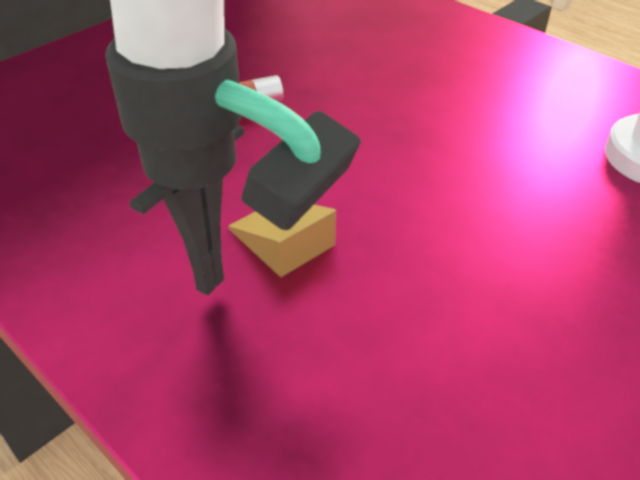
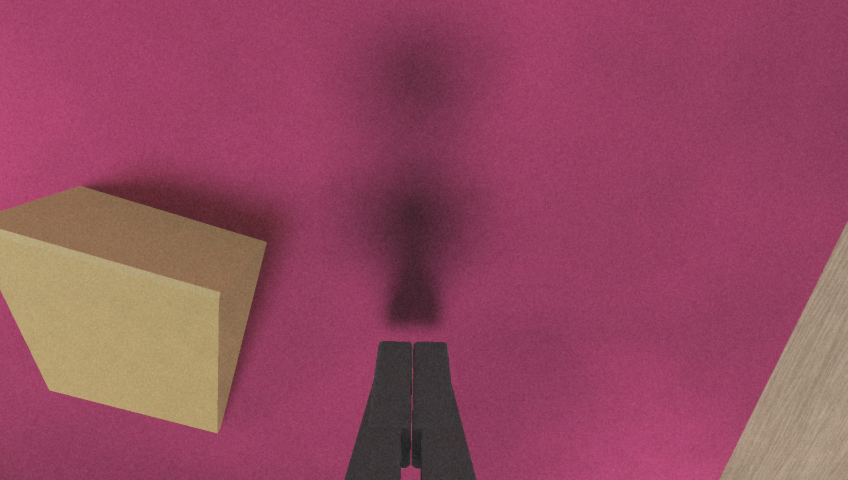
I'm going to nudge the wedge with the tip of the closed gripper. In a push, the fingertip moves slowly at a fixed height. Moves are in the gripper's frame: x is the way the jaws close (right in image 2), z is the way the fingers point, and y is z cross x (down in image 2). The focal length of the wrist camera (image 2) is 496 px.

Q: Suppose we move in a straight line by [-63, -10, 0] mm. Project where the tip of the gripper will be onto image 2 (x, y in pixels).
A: [188, 322]

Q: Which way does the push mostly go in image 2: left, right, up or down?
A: left

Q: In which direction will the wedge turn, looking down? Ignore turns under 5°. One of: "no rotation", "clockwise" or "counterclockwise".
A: no rotation
